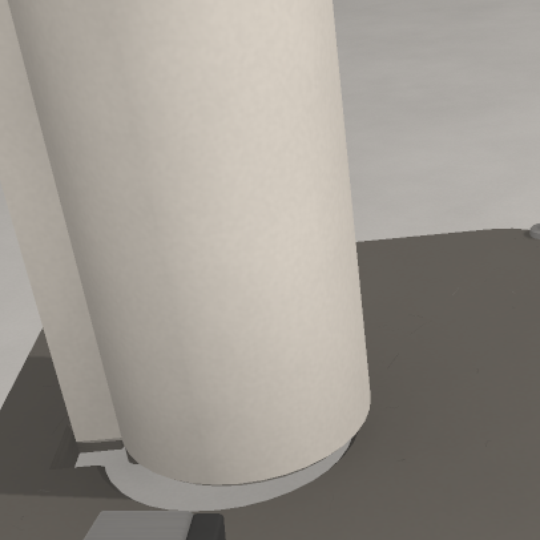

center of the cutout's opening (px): [229, 429]
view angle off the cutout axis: 58.2°
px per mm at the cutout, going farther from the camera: 3.5
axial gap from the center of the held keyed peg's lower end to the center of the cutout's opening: 2.3 mm
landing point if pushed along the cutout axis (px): [250, 427]
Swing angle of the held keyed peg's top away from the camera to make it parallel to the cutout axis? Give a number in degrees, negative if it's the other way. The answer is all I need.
1.4
